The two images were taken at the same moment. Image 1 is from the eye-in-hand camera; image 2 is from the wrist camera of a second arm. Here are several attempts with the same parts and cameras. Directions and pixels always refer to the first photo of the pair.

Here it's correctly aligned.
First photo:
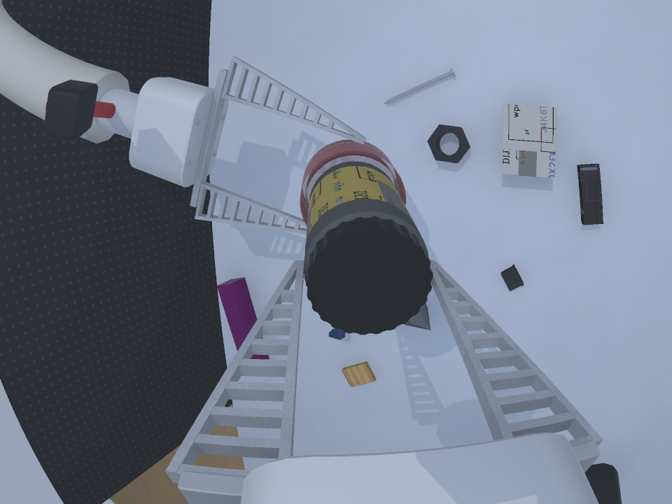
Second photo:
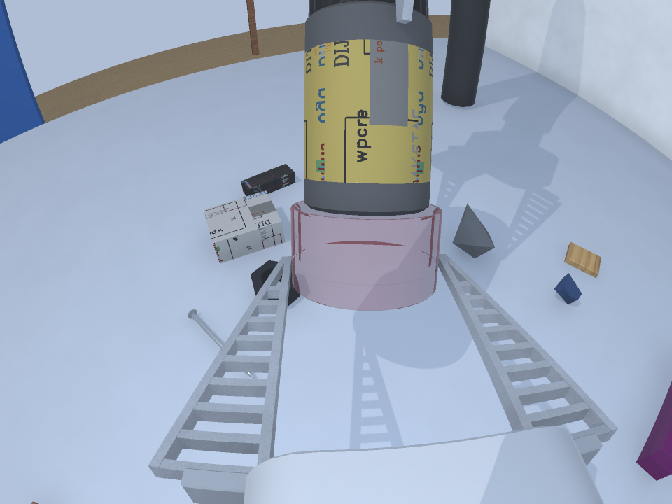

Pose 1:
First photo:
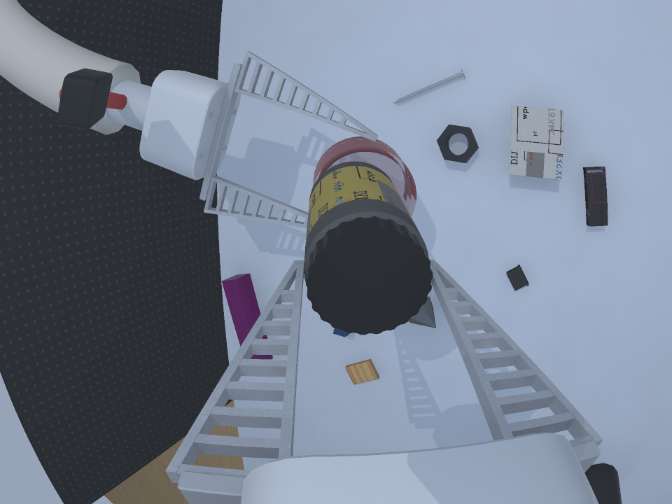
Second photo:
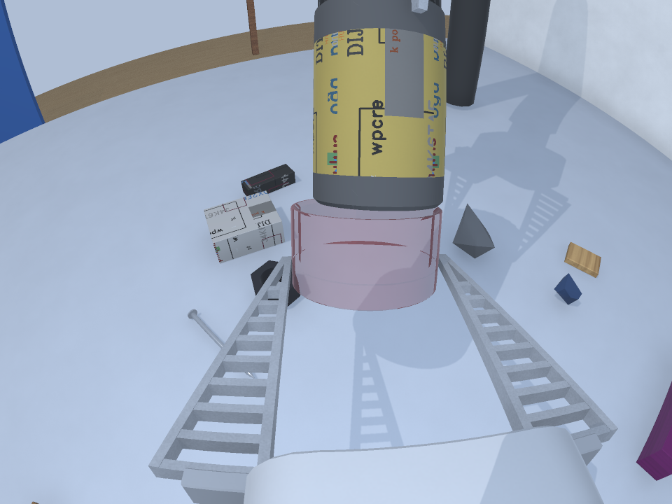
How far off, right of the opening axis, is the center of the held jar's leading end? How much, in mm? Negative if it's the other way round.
-8
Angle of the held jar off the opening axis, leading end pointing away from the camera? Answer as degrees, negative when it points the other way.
0
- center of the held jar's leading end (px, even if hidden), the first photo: (353, 203)

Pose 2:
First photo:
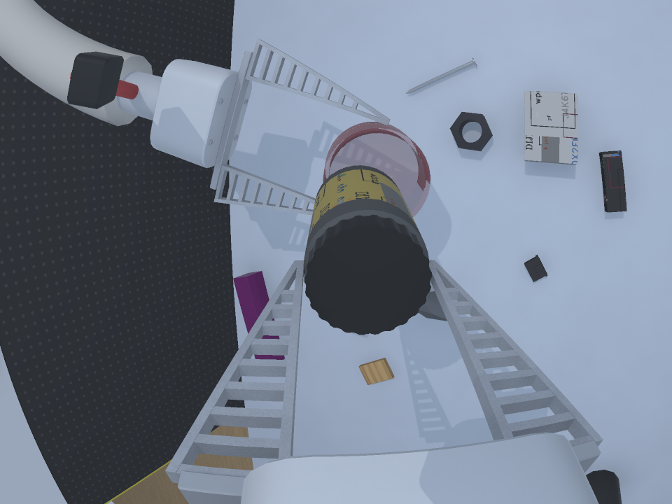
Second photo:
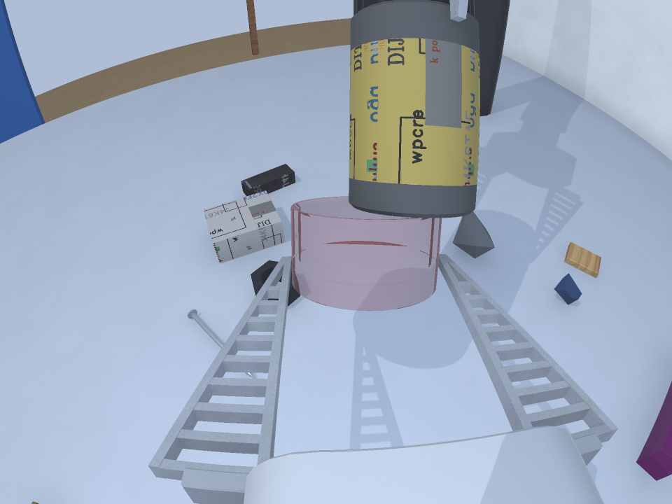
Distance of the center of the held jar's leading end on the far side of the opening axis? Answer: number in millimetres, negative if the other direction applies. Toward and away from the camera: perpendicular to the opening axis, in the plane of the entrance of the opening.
15
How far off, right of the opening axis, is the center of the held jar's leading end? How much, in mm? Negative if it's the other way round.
-17
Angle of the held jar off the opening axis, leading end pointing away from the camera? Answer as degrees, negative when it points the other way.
0
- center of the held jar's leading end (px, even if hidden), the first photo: (358, 207)

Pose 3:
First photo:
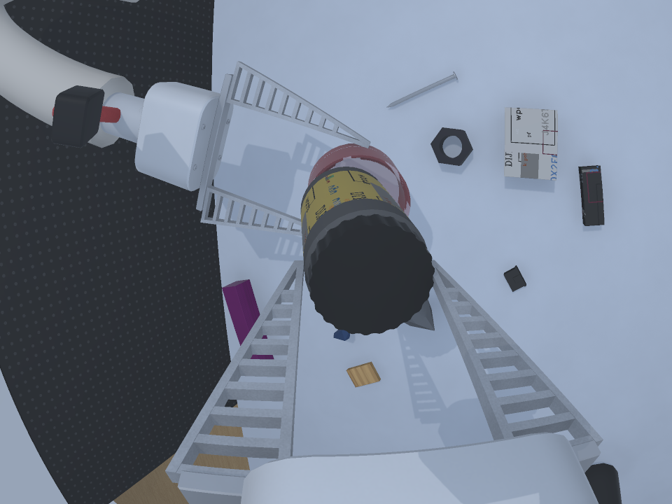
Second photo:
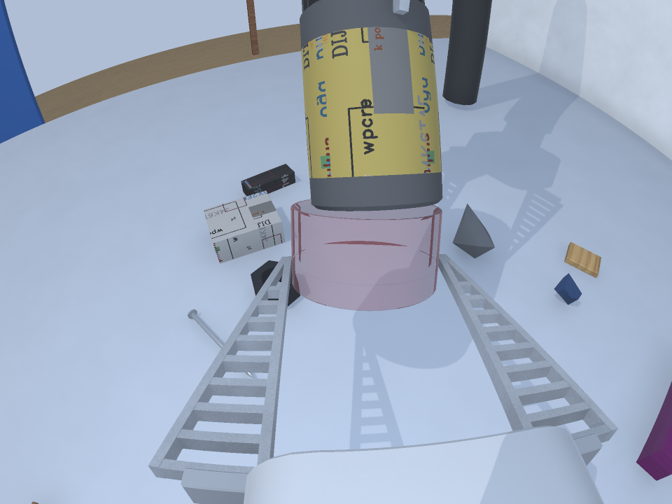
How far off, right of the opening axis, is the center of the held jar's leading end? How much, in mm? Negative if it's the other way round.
-10
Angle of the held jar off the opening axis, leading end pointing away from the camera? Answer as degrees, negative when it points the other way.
2
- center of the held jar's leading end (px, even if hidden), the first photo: (344, 208)
